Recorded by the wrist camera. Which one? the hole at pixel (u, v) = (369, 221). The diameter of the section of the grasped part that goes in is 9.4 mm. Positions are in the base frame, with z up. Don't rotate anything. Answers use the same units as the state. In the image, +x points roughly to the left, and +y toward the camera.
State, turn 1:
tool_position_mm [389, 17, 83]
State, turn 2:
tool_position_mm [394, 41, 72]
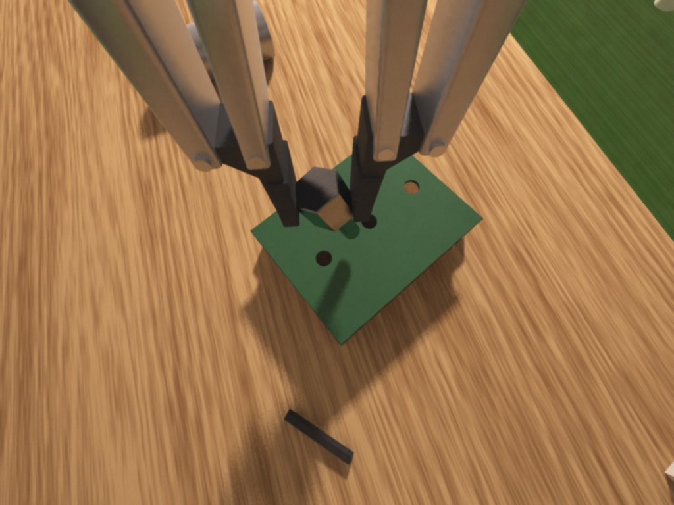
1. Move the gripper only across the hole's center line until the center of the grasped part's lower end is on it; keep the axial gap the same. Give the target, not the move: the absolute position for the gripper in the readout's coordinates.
[384, 29, 72]

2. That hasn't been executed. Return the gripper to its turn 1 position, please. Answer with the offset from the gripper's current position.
[-5, -24, 11]
